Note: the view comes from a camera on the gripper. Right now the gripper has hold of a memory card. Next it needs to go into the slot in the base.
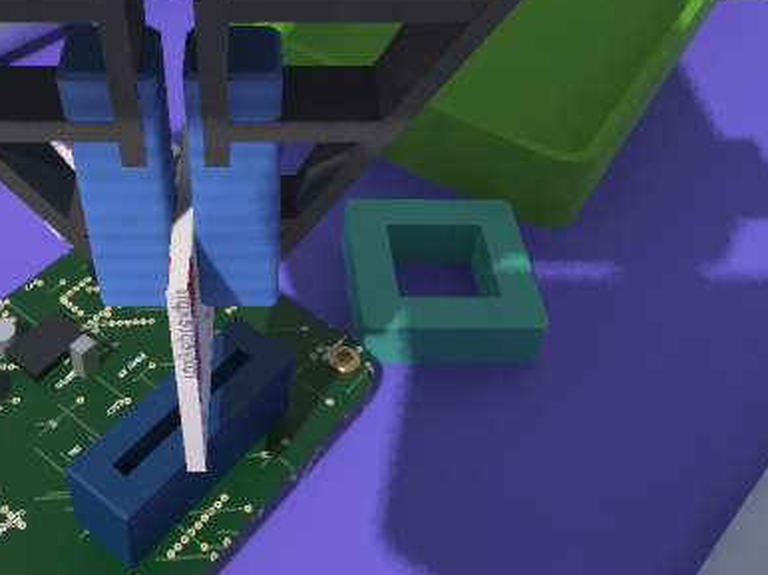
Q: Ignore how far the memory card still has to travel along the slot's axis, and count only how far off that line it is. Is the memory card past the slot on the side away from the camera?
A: No

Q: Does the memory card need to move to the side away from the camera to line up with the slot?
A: Yes

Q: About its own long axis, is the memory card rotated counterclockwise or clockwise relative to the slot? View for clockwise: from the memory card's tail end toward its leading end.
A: counterclockwise

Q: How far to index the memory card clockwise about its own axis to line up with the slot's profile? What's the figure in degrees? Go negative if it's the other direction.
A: 39

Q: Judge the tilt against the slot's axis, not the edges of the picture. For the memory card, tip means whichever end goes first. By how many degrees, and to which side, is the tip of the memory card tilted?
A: 2° to the right

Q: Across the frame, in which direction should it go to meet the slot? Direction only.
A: left

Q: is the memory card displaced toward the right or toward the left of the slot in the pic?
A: toward the right

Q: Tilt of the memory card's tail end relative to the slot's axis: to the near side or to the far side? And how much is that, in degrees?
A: 1° to the near side
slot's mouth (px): (186, 406)
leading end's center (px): (201, 385)
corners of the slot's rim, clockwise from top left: (111, 463), (238, 346), (252, 355), (126, 475)
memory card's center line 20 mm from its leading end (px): (192, 279)
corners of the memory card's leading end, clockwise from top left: (198, 310), (213, 310), (205, 471), (187, 471)
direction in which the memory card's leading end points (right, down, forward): [0.00, 0.69, 0.72]
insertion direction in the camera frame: [-0.04, 0.70, 0.71]
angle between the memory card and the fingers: 0°

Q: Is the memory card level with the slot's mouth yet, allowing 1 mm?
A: no
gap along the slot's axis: 6.8 mm
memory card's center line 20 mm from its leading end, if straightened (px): (200, 277)
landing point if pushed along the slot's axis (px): (202, 416)
